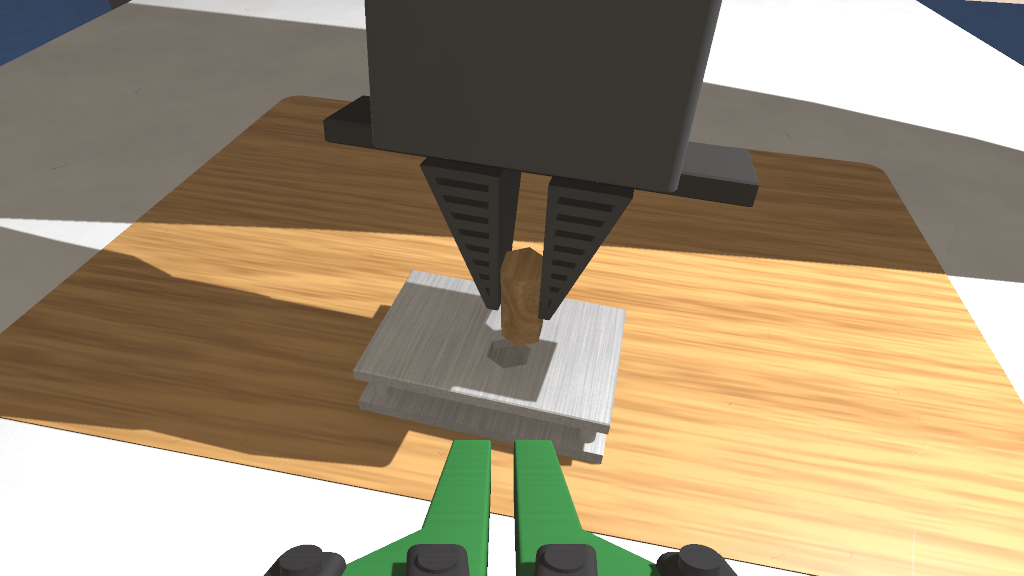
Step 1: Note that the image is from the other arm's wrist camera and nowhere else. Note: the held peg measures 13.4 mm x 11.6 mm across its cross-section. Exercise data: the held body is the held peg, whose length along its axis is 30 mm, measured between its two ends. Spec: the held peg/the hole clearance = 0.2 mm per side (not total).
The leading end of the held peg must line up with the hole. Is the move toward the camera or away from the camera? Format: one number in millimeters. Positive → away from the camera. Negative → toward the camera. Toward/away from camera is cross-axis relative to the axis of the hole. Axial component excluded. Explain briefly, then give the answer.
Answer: Lower end at (522, 329), hole at (508, 351)
Gap along the axis ≈ 5.8 mm
Pushed straight in, it lands at (521, 342)
Its miss has a component of 9.1 px away from the camera
Scale that way ≈ 2.29 px/mm
Offset = 9.1 / 2.29 = 4.0 mm
Answer: -4.0

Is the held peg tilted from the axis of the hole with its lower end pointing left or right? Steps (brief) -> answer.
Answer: Lower end at (522, 329)
20 mm back along its center line: (523, 287)
If it were straight, that would be at (525, 279)
The difference has a component of 1.9 px left
At about 3.49 px/mm, that's 1.9 / 3.49 = 0.5 mm
Its upper end leans asin(0.5 / 20) = 1° that way, so its lower end points right
Answer: Right

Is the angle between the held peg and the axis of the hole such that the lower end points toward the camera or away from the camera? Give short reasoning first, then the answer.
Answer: Lower end at (522, 329)
20 mm back along its center line: (523, 287)
If it were straight, that would be at (525, 279)
The difference has a component of 7.1 px toward the camera
At about 2.22 px/mm, that's 7.1 / 2.22 = 3.2 mm
Its upper end leans asin(3.2 / 20) = 9° that way, so its lower end points away from the camera
Answer: Away

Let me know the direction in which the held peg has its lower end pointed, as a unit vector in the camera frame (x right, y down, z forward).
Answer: [-0.01, 0.65, 0.76]
